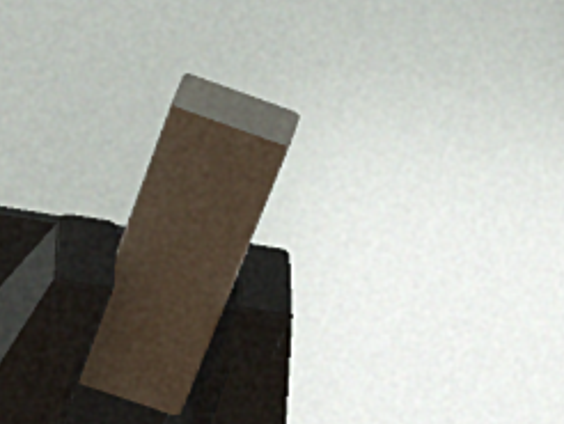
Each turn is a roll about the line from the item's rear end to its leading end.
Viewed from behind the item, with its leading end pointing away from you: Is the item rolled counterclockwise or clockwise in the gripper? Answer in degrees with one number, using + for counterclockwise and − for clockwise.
15

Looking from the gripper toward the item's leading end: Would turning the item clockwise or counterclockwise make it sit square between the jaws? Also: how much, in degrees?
Clockwise, 15°

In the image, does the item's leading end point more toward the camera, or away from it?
Toward
